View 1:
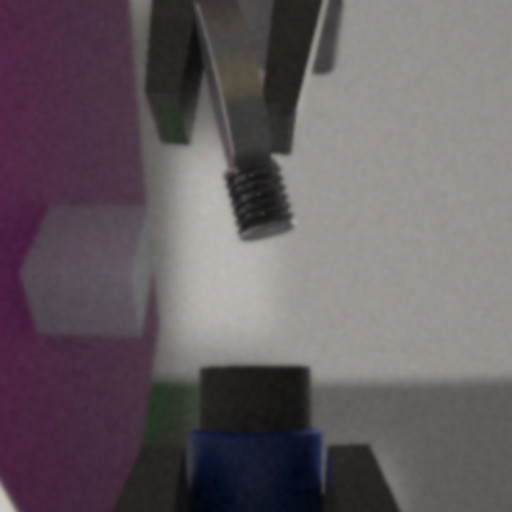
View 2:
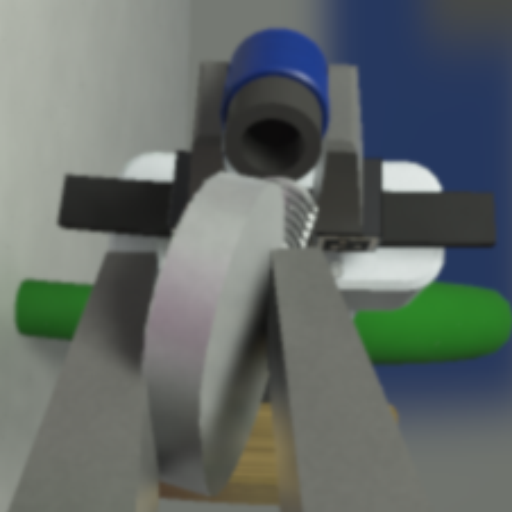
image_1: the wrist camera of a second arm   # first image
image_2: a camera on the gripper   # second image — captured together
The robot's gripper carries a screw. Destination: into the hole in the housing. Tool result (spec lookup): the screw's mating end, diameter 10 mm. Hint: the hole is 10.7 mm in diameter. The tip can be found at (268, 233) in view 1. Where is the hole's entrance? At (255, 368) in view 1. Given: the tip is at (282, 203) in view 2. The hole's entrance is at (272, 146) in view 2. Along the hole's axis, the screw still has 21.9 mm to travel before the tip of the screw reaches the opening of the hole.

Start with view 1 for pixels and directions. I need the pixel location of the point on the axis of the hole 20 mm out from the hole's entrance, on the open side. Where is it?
(253, 236)

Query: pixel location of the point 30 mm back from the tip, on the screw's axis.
(225, 70)

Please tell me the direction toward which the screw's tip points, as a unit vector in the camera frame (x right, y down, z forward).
[0.23, 0.96, -0.15]

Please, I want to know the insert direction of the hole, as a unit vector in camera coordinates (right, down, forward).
[0.00, 0.97, -0.22]

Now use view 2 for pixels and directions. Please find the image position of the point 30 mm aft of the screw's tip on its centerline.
(207, 377)

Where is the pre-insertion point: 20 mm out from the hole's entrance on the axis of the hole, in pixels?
(265, 222)

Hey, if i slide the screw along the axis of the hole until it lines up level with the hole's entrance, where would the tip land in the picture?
(287, 120)

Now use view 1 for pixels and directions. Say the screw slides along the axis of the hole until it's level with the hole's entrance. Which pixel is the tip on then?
(270, 369)

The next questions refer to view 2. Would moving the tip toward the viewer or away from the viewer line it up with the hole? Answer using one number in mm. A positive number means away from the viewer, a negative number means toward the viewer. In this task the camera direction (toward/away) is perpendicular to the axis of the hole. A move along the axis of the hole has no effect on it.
5.2

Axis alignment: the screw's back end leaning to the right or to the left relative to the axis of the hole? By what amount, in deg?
Left, 13 deg

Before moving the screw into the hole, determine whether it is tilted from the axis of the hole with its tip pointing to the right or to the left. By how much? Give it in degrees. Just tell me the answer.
Right, 13 deg

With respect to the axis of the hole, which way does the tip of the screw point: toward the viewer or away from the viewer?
Toward

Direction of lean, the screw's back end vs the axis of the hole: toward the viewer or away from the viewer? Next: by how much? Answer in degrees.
Away, 5 deg

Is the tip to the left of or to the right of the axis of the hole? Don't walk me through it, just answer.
Right

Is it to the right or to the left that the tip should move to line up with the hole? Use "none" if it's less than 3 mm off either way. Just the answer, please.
none
